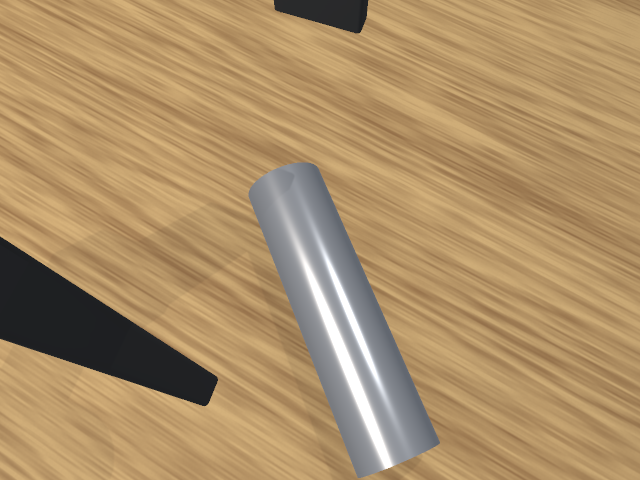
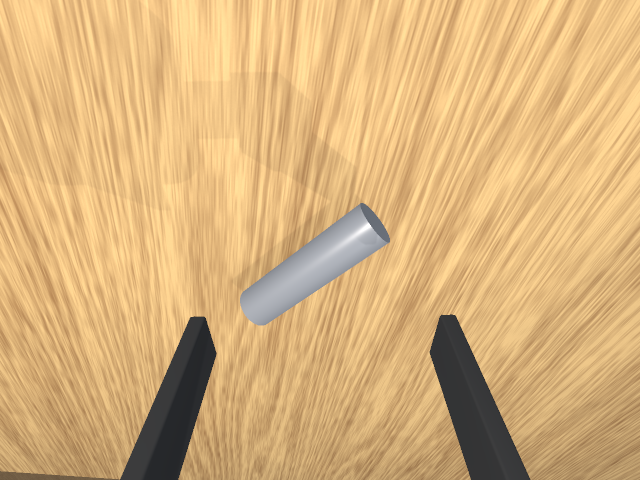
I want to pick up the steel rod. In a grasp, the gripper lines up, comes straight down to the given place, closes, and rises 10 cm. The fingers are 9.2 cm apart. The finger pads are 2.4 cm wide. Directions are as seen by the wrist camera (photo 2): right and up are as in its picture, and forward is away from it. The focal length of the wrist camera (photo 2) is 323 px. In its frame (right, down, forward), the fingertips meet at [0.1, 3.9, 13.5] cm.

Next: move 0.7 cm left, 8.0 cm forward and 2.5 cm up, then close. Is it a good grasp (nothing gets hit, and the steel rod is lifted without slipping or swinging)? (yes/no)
yes
